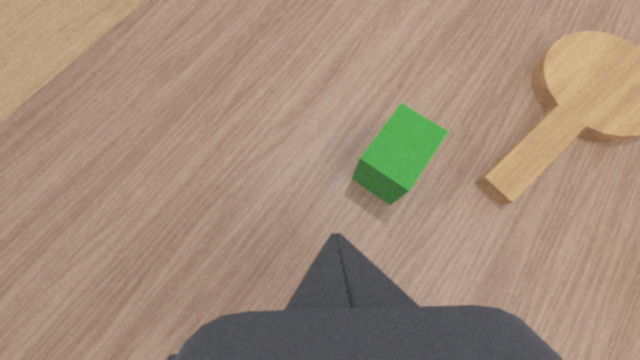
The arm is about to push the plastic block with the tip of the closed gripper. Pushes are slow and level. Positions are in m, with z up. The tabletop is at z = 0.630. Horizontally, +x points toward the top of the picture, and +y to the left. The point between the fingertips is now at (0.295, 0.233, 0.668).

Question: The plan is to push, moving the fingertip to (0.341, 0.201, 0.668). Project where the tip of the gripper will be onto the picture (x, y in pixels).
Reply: (382, 170)

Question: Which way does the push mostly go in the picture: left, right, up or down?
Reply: up

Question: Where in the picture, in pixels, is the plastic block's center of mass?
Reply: (394, 157)

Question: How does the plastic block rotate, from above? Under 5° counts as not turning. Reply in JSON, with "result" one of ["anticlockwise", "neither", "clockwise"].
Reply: {"result": "neither"}
